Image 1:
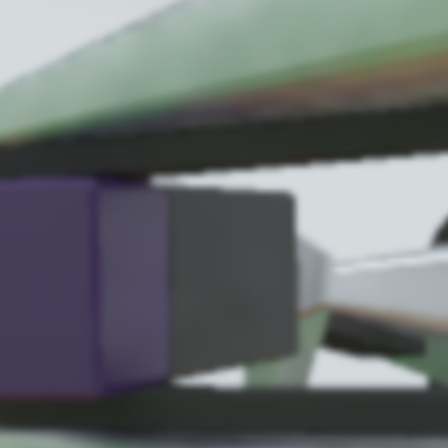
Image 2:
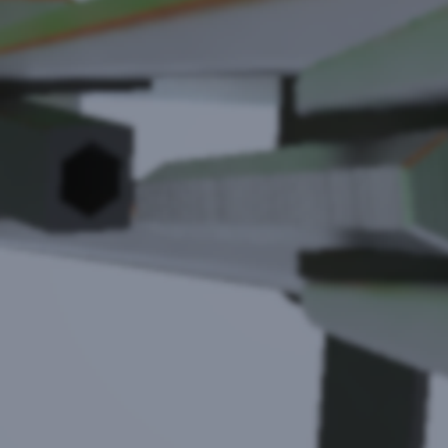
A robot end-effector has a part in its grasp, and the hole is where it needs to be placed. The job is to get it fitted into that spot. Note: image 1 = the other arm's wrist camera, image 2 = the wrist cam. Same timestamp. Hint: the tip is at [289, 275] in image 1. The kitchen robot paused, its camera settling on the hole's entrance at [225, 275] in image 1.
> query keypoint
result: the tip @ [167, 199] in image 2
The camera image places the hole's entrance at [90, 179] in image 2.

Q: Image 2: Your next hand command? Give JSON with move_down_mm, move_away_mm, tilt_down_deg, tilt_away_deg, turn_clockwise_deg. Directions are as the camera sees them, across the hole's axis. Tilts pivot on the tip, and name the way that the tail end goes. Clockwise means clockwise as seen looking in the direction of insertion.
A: {"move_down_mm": 0.4, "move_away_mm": -0.1, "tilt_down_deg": 4, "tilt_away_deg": 19, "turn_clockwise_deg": 4}
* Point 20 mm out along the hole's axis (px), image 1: [301, 270]
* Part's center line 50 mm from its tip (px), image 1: [278, 354]
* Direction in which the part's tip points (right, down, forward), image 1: [-0.09, -0.13, -0.99]
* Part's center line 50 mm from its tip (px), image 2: [326, 195]
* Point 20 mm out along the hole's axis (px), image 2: [186, 209]
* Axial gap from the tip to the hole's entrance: 15.9 mm
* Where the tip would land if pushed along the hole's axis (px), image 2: [92, 176]
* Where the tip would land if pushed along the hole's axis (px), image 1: [228, 280]
